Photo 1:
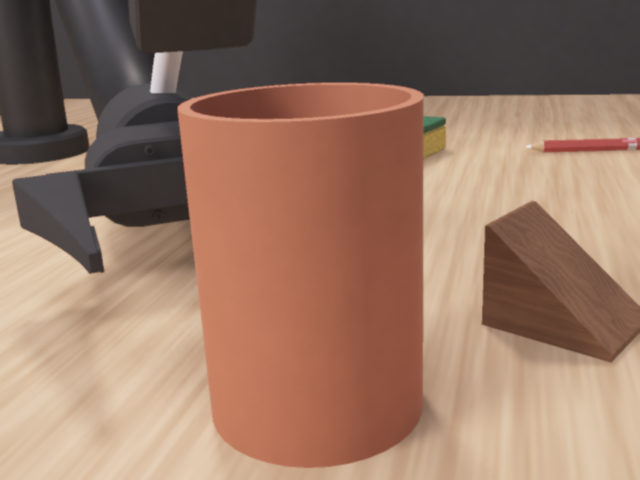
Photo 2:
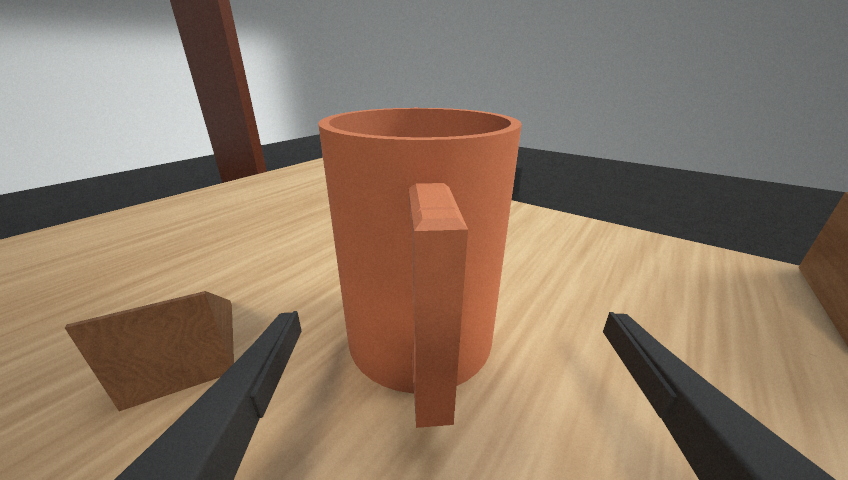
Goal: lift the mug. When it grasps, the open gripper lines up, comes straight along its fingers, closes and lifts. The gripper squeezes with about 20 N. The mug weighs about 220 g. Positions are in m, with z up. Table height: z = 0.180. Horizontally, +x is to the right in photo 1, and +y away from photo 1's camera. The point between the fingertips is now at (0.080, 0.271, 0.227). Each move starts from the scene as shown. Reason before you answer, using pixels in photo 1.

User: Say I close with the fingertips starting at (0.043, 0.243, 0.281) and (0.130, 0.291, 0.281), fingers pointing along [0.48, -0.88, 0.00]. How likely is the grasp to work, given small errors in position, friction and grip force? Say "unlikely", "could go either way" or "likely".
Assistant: Open fingertips: (99, 113) and (370, 80)
Their height above the table: 0.101 m
Way in: clear.
Between the pads: nothing. They close 0.003 m short of it.
Answer: unlikely

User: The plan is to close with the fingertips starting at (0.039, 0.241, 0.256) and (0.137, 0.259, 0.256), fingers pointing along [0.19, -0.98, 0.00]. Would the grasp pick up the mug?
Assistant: Open fingertips: (98, 193) and (398, 165)
Their height above the table: 0.076 m
Way in: clear.
The fingers overlap it by 0.043 m from their tips.
Width at the pads: 0.050 m
Once gripped, the pads press on it head-on.
Weight: about 220 g
Center of mass: (302, 272)
The pads can hold that.
Answer: Yes

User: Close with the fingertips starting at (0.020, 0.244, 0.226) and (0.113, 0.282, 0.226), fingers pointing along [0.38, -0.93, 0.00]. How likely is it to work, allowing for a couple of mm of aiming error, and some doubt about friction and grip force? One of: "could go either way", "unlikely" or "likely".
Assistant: Open fingertips: (58, 277) and (328, 229)
Their height above the table: 0.046 m
Way in: clear.
The fingers overlap it by 0.021 m from their tips.
Width at the pads: 0.013 m
Once gripped, the pads press on it head-on.
Weight: about 220 g
Center of mass: (302, 272)
The pads can hold that.
Answer: likely

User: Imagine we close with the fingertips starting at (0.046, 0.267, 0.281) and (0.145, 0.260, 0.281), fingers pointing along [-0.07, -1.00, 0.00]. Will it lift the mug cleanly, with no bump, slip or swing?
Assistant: Open fingertips: (128, 99) and (421, 88)
Their height above the table: 0.101 m
Way in: clear.
The fingers overlap it by 0.006 m from their tips.
They only catch its edge, so the first finger pushes it aside.
Answer: No

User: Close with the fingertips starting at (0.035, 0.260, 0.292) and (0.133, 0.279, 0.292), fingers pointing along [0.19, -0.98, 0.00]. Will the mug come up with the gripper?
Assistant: Open fingertips: (85, 72) and (378, 53)
Their height above the table: 0.112 m
Way in: clear.
Between the pads: nothing. They close 0.016 m to the side of it.
Answer: No.
